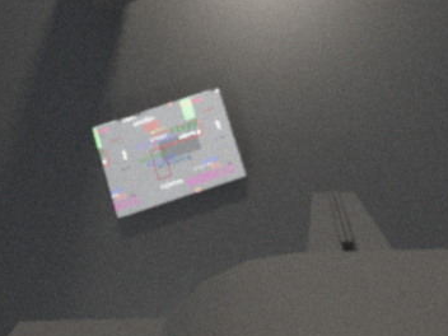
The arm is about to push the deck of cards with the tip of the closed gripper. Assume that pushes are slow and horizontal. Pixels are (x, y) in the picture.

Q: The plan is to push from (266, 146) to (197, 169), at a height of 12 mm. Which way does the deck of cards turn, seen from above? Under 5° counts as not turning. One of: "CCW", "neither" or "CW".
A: CW
